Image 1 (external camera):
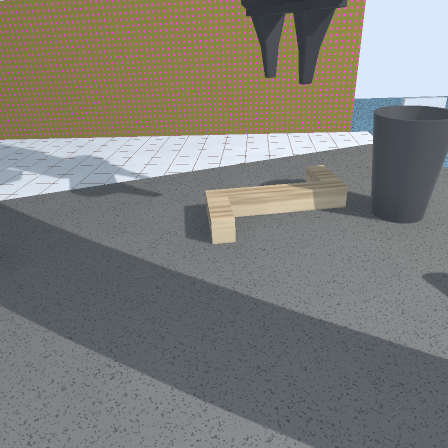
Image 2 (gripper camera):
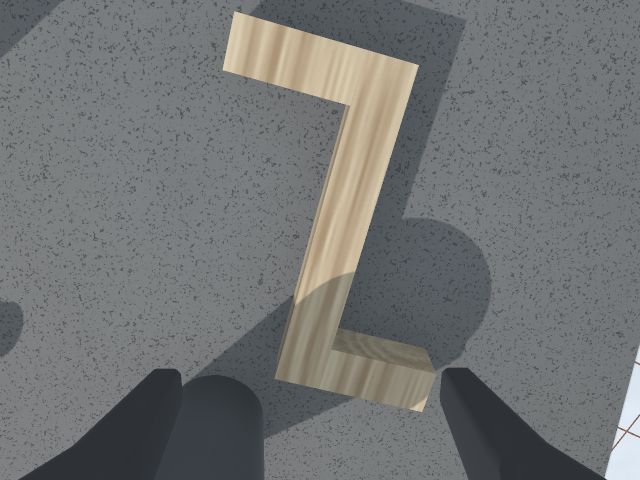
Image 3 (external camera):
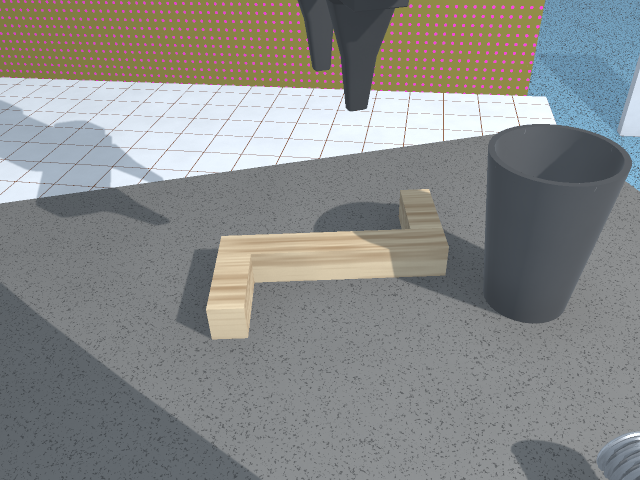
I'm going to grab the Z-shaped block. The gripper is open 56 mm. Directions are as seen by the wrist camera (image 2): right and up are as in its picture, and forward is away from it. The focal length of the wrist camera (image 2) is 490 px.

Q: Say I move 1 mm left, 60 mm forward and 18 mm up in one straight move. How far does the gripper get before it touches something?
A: All the way
